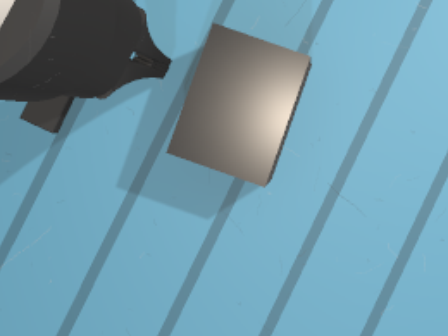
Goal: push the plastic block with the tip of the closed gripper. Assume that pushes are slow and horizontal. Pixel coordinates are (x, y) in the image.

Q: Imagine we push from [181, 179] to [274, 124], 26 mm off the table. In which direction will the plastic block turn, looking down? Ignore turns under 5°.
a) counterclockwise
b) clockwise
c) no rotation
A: a
